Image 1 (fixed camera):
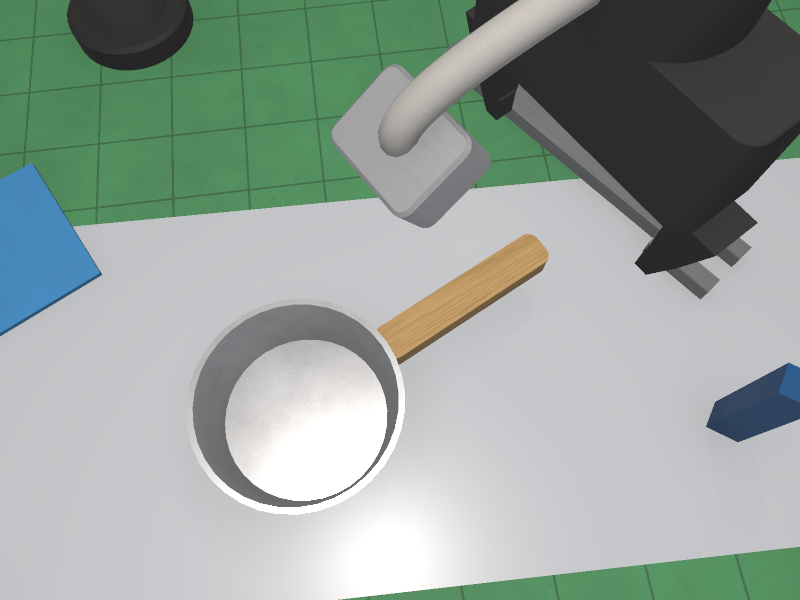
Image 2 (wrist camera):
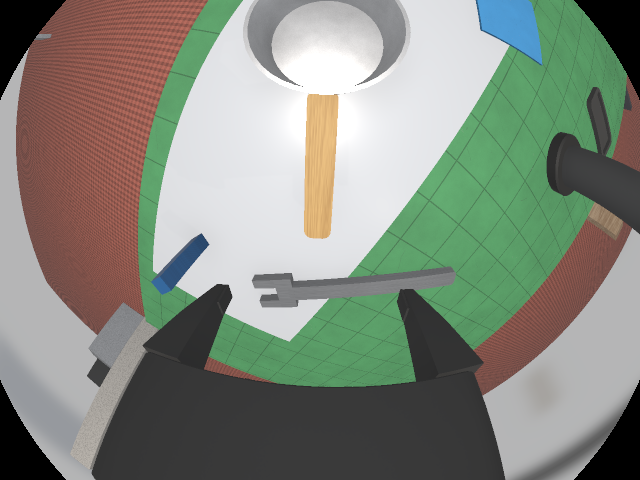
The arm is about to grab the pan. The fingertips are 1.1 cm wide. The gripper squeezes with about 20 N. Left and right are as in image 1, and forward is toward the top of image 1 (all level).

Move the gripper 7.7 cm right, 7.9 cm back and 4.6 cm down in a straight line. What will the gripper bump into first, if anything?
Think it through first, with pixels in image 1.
Path of the gripper's tip: (569, 183) to (707, 354)
Height above the table: 10.8 cm to 6.3 cm
After 8.5 cm, a finger hits the tall plastic block at (780, 387).
Answer: The tall plastic block
